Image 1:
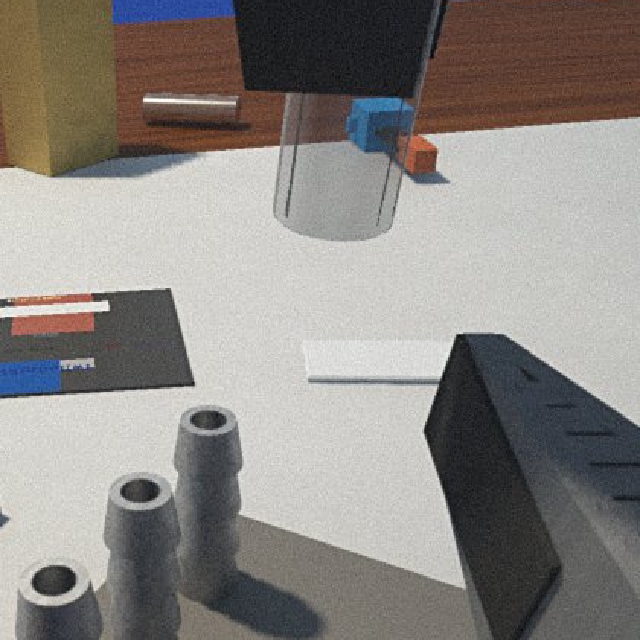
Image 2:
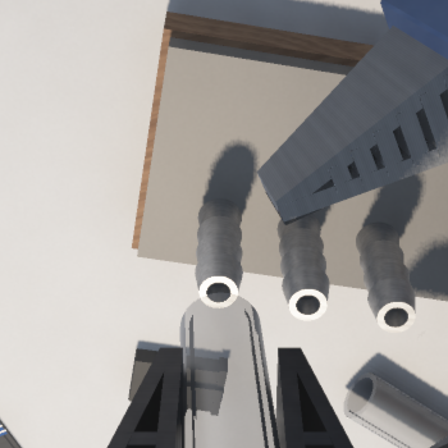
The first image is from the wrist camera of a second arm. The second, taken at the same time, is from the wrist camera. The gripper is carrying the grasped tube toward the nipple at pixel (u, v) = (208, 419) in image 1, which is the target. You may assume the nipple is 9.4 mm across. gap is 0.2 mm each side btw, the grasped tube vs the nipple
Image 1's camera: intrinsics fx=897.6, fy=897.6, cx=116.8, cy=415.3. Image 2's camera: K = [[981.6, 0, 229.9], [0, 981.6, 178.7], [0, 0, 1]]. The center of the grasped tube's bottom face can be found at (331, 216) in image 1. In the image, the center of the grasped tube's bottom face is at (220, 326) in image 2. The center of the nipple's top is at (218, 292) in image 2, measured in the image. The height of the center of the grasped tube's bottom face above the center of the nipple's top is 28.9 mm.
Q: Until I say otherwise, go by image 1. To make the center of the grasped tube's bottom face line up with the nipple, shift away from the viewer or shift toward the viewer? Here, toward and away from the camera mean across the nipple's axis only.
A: away
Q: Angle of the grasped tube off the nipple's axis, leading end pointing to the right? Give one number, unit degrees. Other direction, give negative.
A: -4
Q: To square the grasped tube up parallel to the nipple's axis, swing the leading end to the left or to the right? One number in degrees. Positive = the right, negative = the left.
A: +4
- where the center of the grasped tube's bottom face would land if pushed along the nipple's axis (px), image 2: (221, 231)
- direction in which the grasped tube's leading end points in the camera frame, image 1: [-0.01, 0.80, 0.60]
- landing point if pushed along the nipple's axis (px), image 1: (312, 441)
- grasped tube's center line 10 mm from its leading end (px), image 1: (347, 123)
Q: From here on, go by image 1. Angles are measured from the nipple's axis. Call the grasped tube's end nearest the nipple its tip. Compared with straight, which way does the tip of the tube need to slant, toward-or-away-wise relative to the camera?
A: Toward the camera
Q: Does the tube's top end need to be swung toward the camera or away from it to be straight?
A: The top end needs to be swung away from the camera.
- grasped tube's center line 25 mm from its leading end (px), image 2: (228, 426)
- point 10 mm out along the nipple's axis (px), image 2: (217, 324)
